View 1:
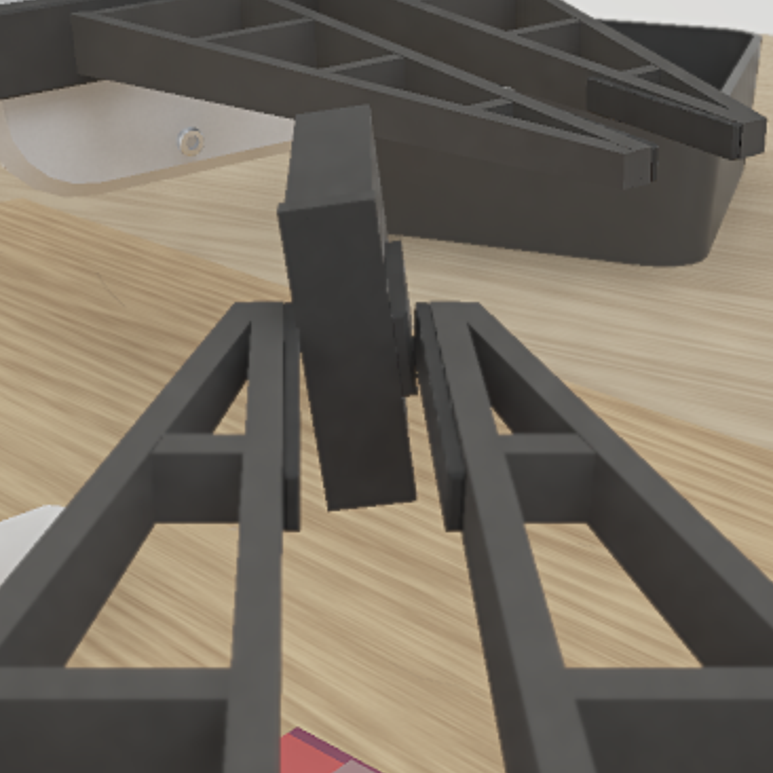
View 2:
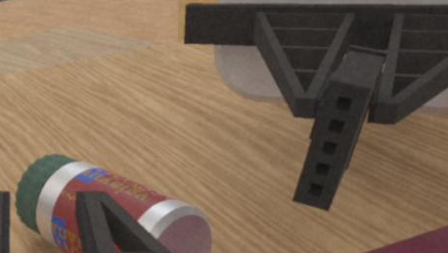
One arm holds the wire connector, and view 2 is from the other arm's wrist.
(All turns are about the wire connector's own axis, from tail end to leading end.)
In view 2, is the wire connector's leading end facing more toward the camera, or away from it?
toward

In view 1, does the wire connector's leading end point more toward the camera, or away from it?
away

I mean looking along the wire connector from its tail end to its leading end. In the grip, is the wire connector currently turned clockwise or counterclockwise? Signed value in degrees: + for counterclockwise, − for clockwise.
9.0

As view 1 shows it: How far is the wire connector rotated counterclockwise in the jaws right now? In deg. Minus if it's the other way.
9.0

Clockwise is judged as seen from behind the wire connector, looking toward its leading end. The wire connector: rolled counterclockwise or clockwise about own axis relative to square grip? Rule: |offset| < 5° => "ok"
counterclockwise
